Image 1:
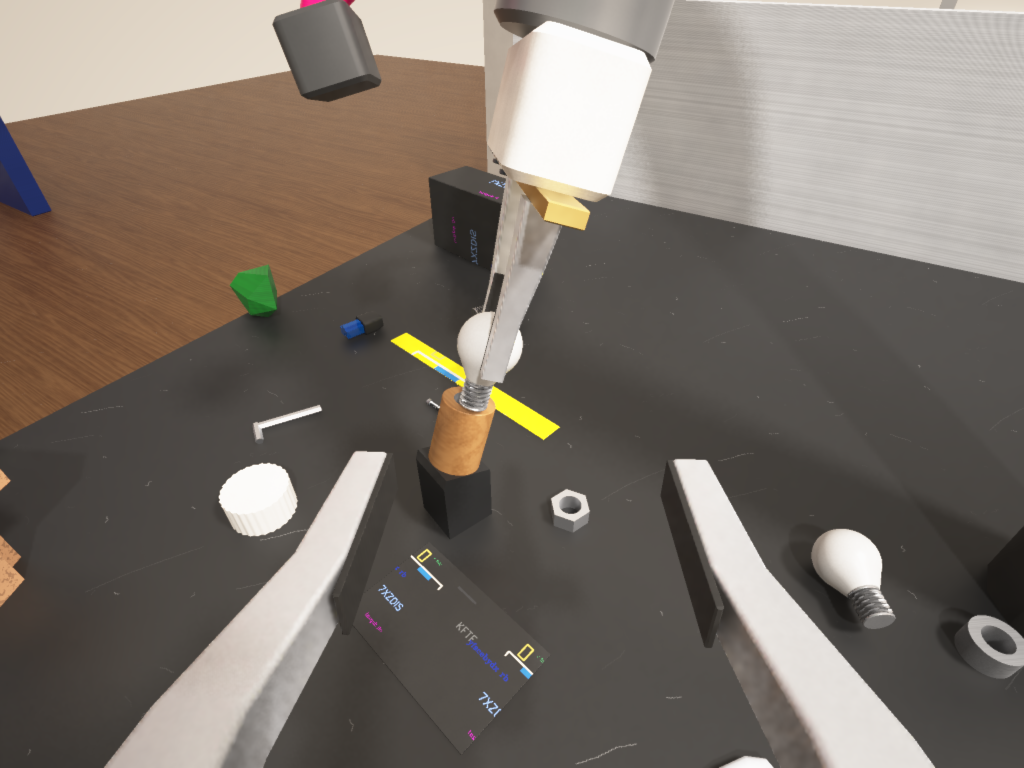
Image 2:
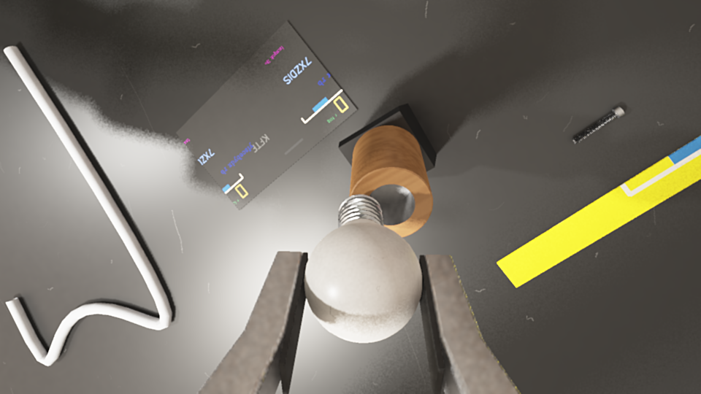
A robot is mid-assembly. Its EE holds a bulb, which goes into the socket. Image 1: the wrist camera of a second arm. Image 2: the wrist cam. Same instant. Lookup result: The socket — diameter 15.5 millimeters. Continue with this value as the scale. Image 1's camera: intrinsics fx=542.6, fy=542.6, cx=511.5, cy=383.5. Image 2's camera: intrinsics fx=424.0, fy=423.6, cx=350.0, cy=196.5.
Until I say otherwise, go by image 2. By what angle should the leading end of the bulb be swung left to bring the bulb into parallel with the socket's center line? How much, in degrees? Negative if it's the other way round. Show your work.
Leading end at [360, 211]
30 mm back along its center line: [362, 276]
If it were straight, that would be at [357, 274]
The difference has a component of 4.9 px right
At about 3.94 px/mm, that's 4.9 / 3.94 = 1.2 mm
Its rear end leans asin(1.2 / 30) = 2° that way, so its leading end points left
So: -2

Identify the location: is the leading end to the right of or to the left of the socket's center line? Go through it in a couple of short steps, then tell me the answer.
Leading end at [360, 211], socket at [390, 205]
Gap along the axis ≈ 3.3 mm
Pushed straight in, it lands at [360, 206]
Its miss has a component of 30.5 px left
Scale that way ≈ 3.13 px/mm
Offset = 30.5 / 3.13 = 9.7 mm
So: Left
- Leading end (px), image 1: [472, 404]
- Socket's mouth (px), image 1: [469, 400]
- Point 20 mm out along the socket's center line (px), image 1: [478, 364]
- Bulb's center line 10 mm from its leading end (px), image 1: [478, 386]
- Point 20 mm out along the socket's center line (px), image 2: [393, 242]
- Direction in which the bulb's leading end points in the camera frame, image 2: [0.00, -0.52, 0.85]
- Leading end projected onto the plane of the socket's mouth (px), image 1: [471, 410]

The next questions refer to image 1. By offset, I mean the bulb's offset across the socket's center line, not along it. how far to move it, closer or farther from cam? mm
farther, 9.5 mm
